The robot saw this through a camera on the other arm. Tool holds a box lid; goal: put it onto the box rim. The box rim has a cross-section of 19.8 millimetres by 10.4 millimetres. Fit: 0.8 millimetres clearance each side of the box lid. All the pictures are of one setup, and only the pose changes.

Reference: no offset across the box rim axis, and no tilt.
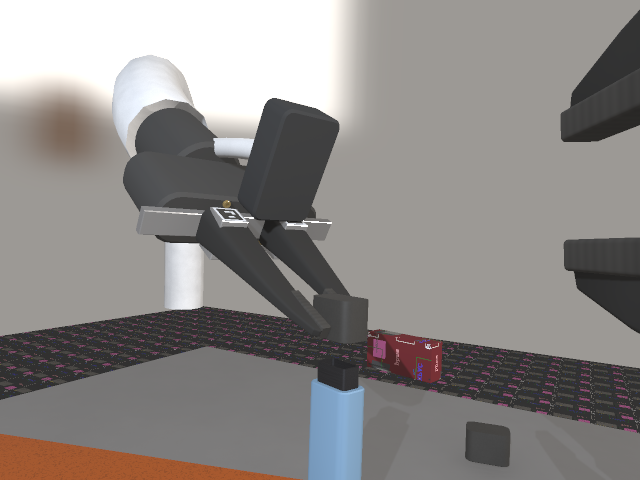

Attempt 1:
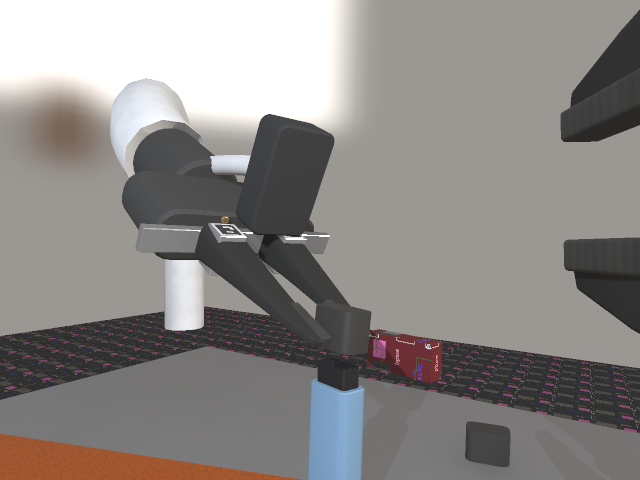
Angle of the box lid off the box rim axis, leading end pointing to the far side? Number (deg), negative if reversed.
-0.4
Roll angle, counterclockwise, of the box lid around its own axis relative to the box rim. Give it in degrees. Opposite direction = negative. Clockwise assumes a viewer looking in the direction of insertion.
0.0
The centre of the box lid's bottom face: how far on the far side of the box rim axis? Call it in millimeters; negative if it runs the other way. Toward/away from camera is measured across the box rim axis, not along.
0
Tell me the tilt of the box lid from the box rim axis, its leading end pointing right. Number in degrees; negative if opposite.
-3.8
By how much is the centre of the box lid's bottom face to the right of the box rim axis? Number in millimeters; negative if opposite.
0
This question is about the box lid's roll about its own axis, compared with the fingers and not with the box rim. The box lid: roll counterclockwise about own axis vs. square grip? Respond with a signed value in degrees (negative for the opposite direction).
-0.1
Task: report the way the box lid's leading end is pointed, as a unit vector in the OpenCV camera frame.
[-0.10, 0.99, 0.00]

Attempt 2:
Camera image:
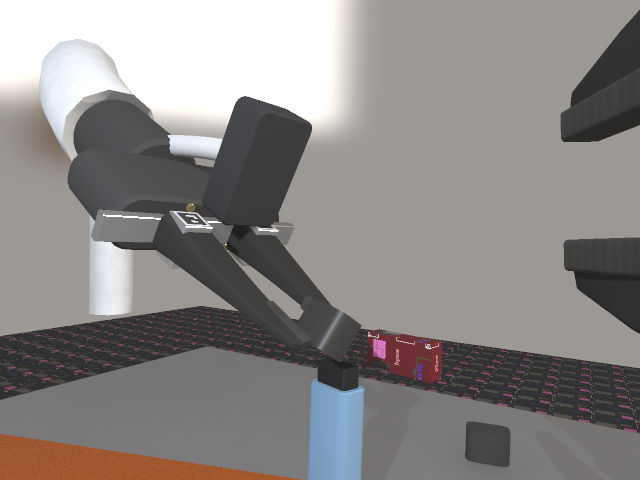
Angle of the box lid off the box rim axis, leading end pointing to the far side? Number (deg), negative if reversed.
-14.1
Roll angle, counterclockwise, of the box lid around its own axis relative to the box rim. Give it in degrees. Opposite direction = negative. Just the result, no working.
-1.2
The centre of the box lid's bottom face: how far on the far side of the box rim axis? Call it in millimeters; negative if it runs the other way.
-10
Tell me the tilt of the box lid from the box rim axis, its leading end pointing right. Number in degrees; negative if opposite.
-29.0
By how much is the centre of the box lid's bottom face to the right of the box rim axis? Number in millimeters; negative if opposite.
-11
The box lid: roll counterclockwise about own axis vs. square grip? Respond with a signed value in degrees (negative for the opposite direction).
-14.7
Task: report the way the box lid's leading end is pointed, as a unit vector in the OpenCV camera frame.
[-0.52, 0.83, -0.20]

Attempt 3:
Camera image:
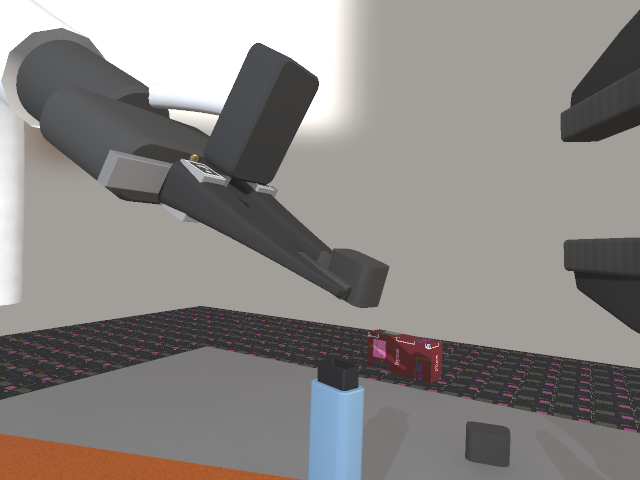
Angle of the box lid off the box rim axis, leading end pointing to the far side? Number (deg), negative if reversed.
10.7
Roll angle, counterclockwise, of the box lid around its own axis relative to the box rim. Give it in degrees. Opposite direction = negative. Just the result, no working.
2.4
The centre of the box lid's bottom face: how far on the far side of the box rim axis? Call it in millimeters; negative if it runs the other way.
-4
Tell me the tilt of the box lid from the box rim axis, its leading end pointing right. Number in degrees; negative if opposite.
-12.6
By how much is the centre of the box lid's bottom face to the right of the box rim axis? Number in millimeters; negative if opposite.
5
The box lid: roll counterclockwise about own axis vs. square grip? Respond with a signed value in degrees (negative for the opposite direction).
-21.3
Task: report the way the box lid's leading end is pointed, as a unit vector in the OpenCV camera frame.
[-0.24, 0.95, 0.20]

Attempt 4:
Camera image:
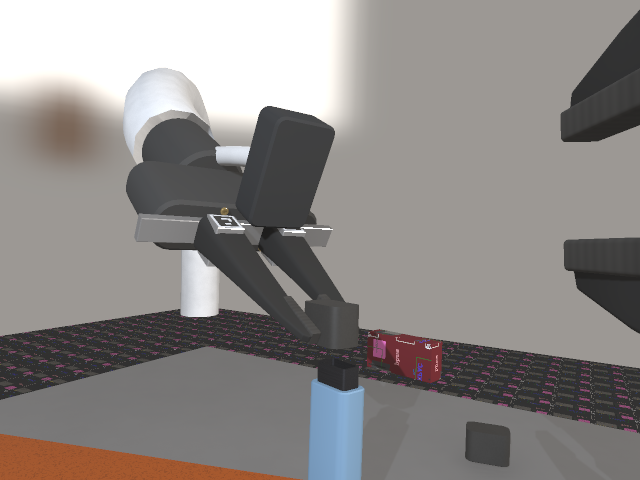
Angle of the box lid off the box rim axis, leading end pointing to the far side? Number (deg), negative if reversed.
-0.9
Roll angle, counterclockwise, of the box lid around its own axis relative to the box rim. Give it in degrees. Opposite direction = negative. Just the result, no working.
-2.8
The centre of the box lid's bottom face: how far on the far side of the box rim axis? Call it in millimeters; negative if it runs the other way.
-1
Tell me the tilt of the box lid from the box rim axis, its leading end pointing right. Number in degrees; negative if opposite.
0.4
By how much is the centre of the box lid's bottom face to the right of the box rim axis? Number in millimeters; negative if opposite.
-4
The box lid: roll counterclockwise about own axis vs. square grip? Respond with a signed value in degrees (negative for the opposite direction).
0.0
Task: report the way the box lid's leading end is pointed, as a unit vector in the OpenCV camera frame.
[-0.03, 1.00, -0.01]

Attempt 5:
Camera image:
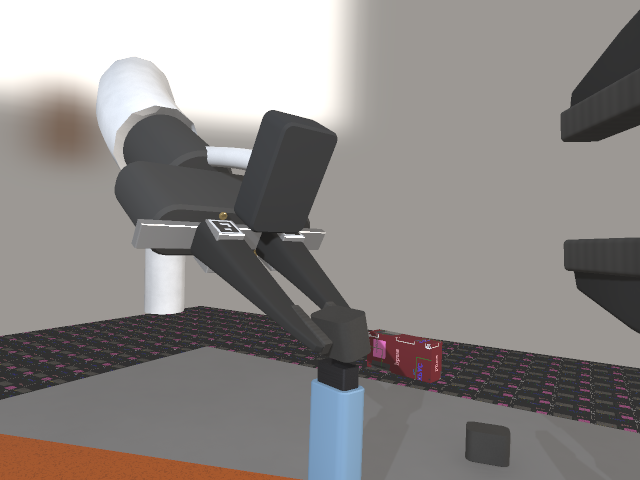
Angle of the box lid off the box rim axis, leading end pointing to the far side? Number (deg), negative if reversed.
10.3
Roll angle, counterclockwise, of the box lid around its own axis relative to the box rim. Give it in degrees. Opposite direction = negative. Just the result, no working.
-1.3
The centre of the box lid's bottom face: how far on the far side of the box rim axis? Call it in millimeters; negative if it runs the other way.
2
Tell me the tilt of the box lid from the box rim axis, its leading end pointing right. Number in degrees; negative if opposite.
10.8
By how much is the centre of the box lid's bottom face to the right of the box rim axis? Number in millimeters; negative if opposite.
2
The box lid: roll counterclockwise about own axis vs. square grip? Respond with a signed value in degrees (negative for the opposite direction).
-4.4
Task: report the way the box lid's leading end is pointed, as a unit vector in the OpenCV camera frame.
[0.16, 0.97, 0.17]

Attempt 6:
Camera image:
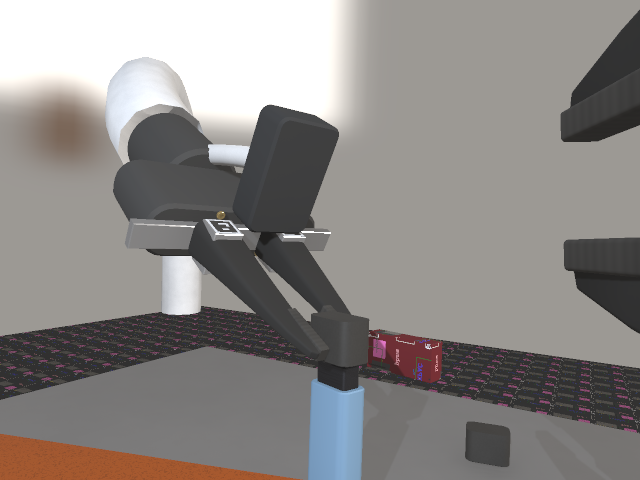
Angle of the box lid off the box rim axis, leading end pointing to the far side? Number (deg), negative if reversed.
0.0
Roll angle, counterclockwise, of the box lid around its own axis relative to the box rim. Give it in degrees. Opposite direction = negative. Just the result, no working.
0.0
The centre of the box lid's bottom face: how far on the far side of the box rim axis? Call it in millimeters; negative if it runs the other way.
-12
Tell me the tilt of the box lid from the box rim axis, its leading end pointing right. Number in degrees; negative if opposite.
0.0
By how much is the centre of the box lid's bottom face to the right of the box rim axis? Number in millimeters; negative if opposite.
0
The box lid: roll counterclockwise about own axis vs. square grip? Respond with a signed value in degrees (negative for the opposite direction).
0.0
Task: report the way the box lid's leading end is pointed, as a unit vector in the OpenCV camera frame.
[-0.04, 1.00, 0.00]

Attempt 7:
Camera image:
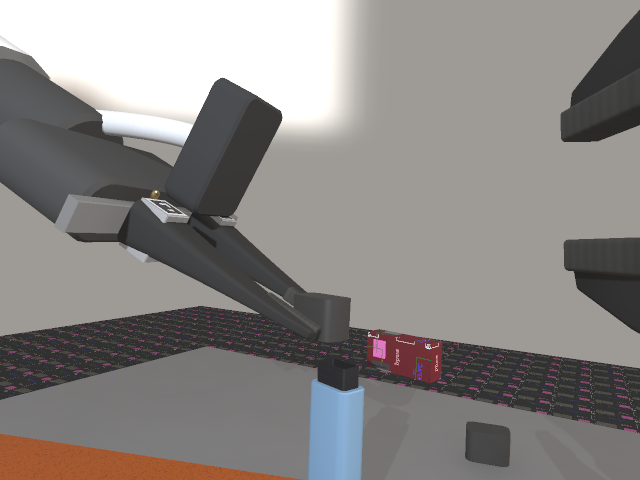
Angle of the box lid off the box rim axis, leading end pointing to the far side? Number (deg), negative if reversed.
-0.8
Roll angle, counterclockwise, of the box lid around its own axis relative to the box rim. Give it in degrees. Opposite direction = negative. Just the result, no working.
6.4
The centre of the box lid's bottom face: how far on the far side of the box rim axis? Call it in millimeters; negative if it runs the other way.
-4
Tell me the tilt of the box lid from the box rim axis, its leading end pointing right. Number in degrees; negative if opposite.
-1.1
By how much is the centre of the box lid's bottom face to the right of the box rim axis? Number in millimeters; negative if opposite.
-9
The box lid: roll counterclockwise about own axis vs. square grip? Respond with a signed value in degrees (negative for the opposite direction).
-25.0
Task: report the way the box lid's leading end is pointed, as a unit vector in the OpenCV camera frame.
[-0.05, 1.00, -0.01]
